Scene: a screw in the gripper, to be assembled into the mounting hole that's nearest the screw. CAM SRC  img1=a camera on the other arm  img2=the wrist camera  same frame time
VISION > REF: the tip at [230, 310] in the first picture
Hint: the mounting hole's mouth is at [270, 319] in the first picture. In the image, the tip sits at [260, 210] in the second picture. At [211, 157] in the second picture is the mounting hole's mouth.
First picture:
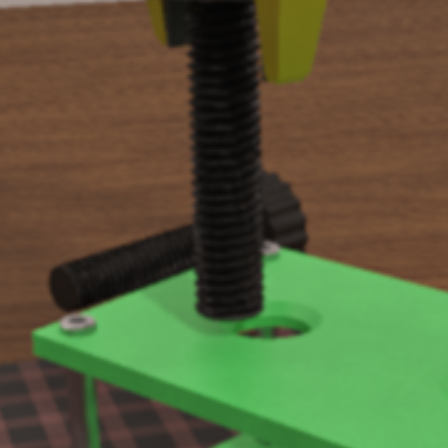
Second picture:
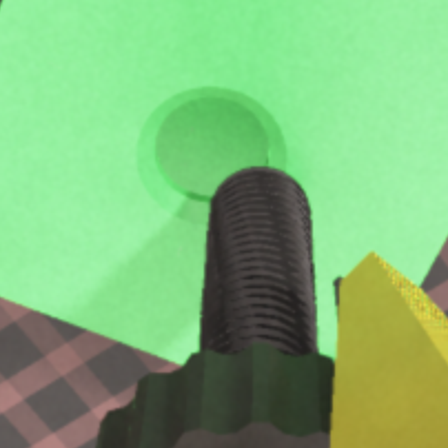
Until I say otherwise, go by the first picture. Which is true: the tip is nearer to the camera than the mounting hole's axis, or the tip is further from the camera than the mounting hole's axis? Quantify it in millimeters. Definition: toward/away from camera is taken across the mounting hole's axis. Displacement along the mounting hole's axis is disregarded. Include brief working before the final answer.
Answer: The first picture: tip at [230, 310], mounting hole at [270, 319]
The second picture: tip at [260, 210], mounting hole at [211, 157]
Let g be the gap along the axis, d the offset away from the first picture's camera, and s the offset to the right in the first picture
s ≈ -6.8 mm
In the first picture it looks 1.6 mm out along the axis: 0.93 g + 0.37 d = 1.6
In the second picture it looks 6.0 mm across the axis (right is positive): -0.92 d - 0.38 s = 6.0
Solving: g = 3.2 mm, d = -3.7 mm
Answer: nearer, 3.7 mm
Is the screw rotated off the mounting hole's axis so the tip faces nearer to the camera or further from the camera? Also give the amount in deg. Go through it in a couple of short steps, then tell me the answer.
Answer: If it were straight, the screw would be seen about 69° from end-on
It's seen about 69° from end-on
Its back end leans 69 - 69 = 0°
Answer: 0 degrees
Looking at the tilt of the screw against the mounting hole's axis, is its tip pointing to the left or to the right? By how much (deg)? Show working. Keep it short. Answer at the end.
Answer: Tip at [230, 310]
50 mm back along its center line: [222, 11]
If it were straight, that would be at [222, 11]
The difference has a component of 0.3 px to the right
At about 6.42 px/mm, that's 0.3 / 6.42 = 0.0 mm
Its back end leans asin(0.0 / 50) = 0° that way
Answer: 0 degrees
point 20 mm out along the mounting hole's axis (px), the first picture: [268, 206]
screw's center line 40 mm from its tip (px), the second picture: [257, 399]
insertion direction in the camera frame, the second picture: [0.00, -0.41, 0.91]
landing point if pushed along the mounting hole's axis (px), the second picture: [260, 198]
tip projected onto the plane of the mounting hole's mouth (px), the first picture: [230, 328]
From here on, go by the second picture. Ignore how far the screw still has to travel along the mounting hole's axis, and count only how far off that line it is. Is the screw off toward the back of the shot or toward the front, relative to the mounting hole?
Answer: Toward the back
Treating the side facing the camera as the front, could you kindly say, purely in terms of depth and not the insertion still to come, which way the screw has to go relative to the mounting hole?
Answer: Toward the front
